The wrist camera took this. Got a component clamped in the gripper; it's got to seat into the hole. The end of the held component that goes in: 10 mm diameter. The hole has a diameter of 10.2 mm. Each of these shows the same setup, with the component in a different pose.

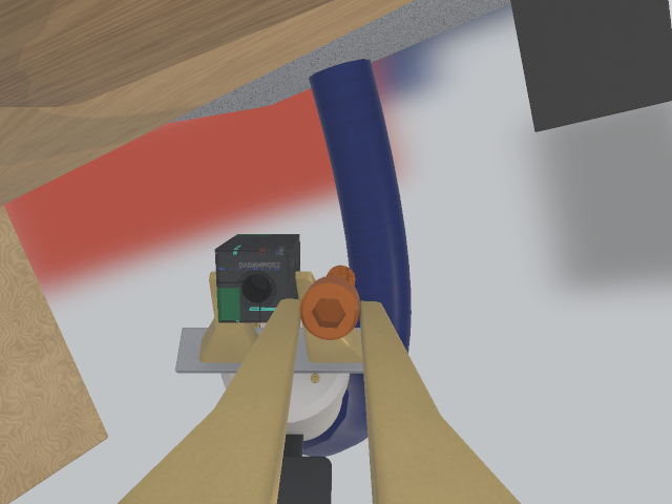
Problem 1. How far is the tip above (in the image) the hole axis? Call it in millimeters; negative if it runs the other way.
4.0
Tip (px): [340, 278]
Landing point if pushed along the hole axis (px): [340, 278]

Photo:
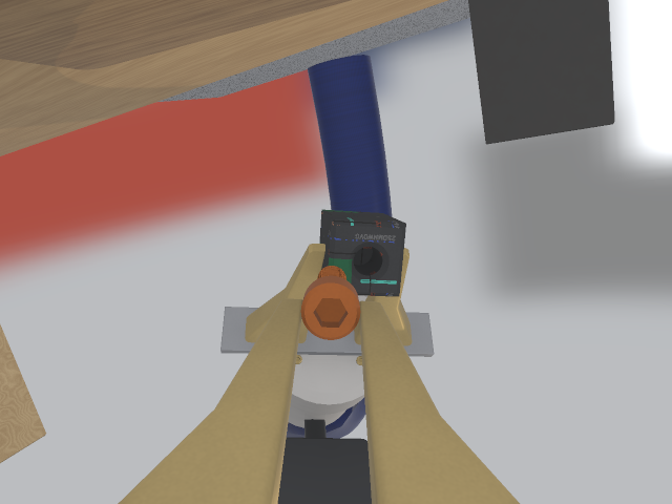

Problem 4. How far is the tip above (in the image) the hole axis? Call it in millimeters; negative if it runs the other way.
-5.2
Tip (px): [331, 279]
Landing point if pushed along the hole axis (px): [331, 278]

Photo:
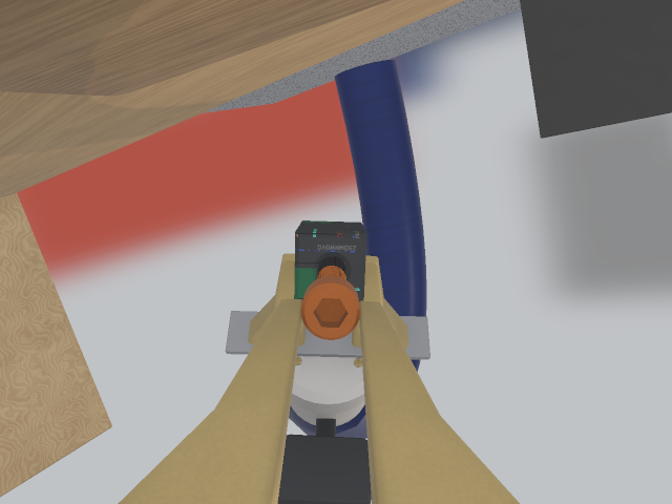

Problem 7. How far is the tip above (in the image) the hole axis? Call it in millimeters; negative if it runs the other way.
0.0
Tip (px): [331, 279]
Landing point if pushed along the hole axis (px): [332, 270]

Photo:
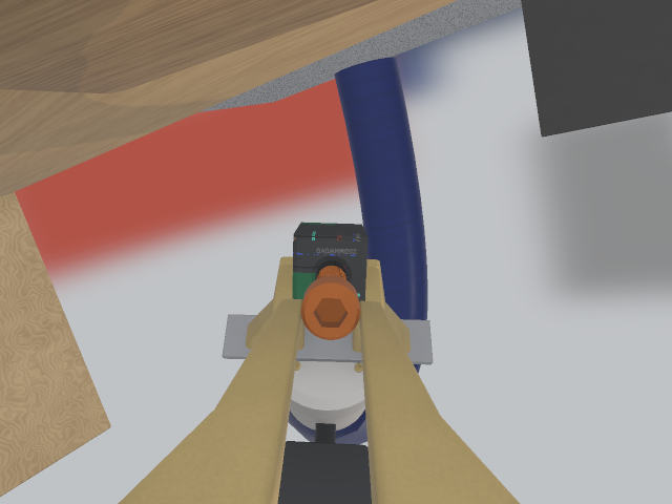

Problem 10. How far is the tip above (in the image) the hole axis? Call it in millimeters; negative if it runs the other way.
0.1
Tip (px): [331, 279]
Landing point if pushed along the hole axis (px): [331, 275]

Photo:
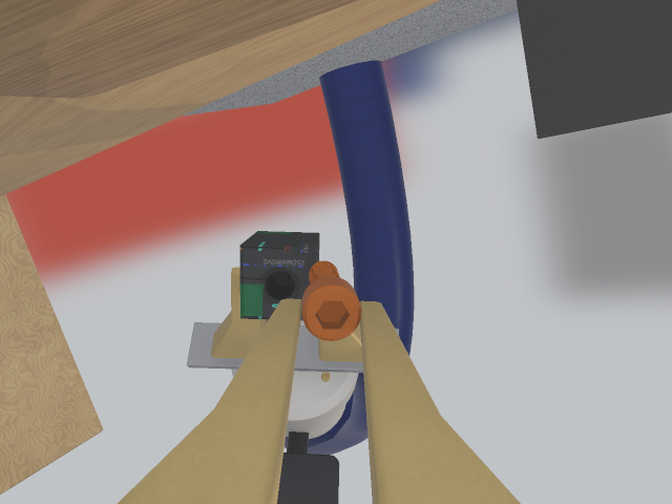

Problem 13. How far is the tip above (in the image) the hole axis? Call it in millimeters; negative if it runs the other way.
5.0
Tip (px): [323, 274]
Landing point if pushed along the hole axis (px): [323, 272]

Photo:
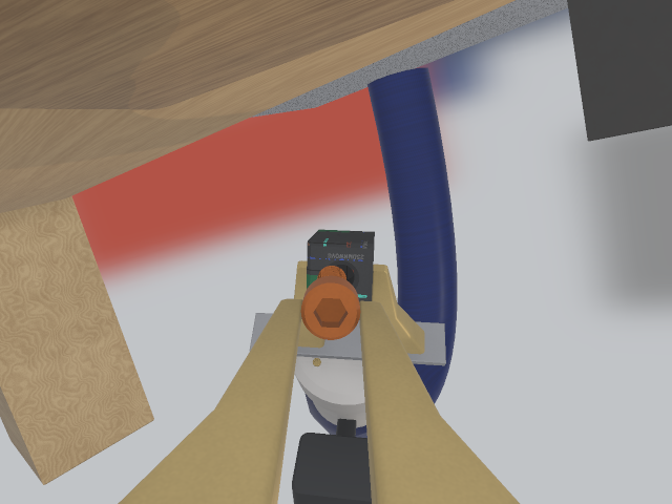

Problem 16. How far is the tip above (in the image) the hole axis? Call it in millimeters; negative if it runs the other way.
5.0
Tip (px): [331, 279]
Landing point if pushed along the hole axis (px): [337, 265]

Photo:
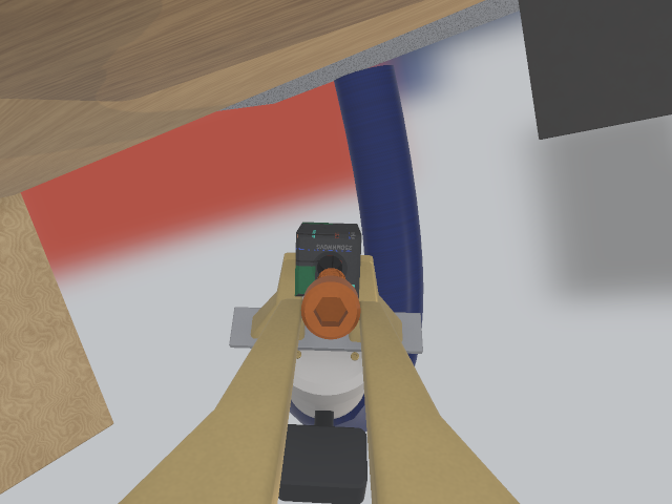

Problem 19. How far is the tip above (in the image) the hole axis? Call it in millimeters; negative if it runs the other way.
1.4
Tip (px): [331, 281]
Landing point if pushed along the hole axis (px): [332, 265]

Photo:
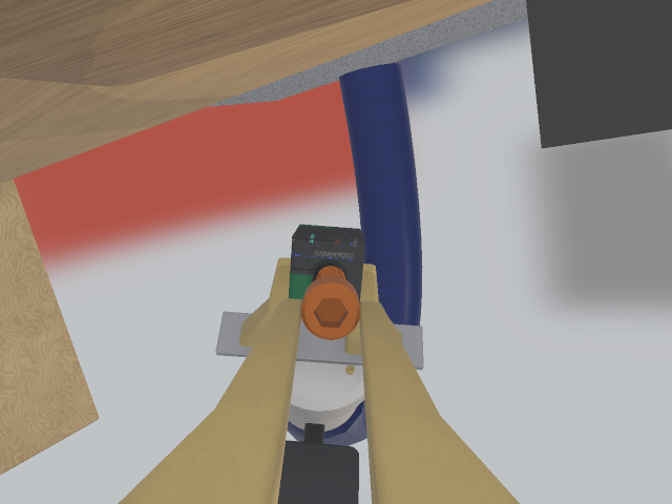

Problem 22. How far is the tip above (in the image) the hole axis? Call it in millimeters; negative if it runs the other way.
1.6
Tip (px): [330, 279]
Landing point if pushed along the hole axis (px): [331, 273]
